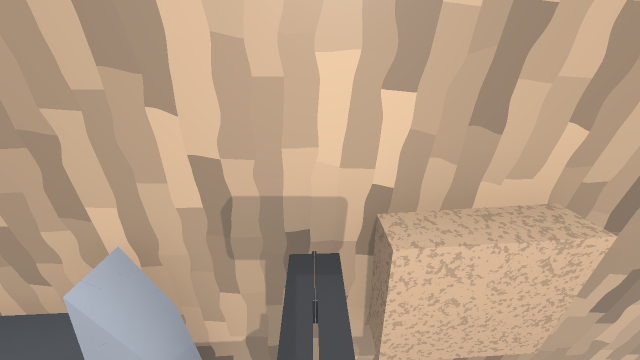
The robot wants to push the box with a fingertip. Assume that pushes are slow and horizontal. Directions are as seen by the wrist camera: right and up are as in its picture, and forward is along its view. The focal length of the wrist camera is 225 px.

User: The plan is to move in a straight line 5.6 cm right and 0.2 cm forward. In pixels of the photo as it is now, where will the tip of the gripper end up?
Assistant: (439, 259)

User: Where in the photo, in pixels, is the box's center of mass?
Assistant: (462, 288)

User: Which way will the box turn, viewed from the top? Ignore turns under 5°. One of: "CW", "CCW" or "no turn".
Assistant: CW
